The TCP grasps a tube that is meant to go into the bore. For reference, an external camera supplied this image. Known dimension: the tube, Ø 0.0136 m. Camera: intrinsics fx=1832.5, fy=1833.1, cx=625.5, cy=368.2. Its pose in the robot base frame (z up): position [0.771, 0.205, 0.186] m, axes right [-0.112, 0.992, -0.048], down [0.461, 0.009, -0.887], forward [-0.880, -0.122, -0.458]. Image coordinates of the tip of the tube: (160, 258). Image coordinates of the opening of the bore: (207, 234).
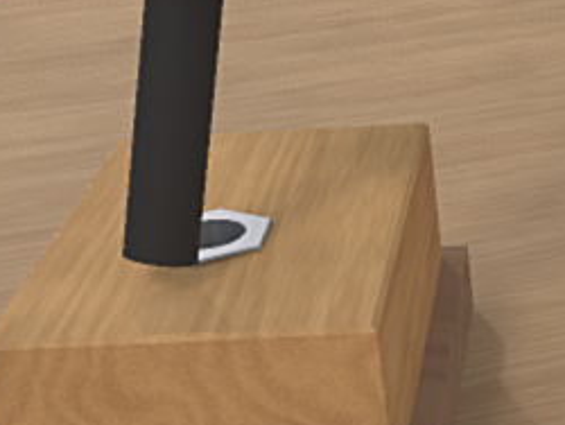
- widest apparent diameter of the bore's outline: 79 px
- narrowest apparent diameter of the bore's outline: 29 px
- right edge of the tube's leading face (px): (198, 261)
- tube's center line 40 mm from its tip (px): (180, 40)
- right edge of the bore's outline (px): (246, 228)
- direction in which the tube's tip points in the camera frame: [-0.15, 0.96, 0.24]
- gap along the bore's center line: 0.4 cm
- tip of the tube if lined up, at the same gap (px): (204, 213)
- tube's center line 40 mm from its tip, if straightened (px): (122, 47)
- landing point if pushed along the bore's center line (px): (164, 279)
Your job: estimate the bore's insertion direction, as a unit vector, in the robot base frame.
[0.00, 0.00, -1.00]
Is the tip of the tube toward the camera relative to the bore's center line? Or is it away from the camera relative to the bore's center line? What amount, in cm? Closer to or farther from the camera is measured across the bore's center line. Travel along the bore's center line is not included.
toward, 1.9 cm
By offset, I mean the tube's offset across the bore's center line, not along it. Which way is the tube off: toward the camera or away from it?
Toward the camera, 19 mm.
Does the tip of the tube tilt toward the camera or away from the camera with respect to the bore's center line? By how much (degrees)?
toward, 10°
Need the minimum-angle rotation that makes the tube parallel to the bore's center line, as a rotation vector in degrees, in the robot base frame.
[10, 14, 0]
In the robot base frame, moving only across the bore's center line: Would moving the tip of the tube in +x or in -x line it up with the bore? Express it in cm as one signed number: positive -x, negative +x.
2.1
